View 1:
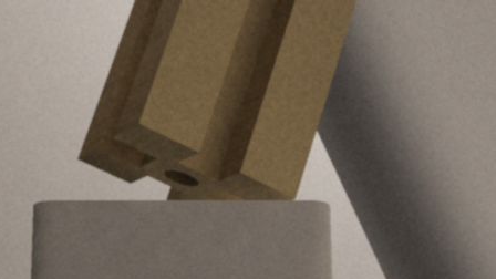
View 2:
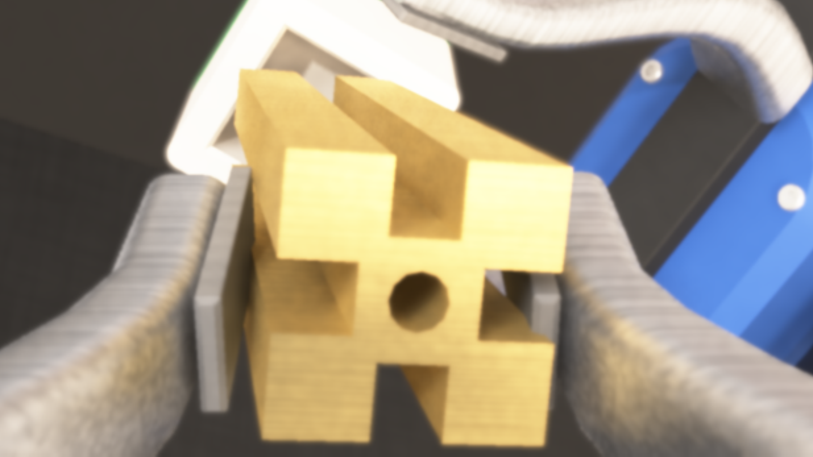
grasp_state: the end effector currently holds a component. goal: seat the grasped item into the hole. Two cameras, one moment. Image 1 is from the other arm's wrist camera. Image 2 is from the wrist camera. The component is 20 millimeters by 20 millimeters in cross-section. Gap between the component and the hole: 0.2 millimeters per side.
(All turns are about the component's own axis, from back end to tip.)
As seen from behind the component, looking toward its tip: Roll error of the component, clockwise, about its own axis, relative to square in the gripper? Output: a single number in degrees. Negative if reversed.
+5

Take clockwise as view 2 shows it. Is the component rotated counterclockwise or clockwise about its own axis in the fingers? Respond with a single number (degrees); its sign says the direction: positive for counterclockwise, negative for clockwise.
-5
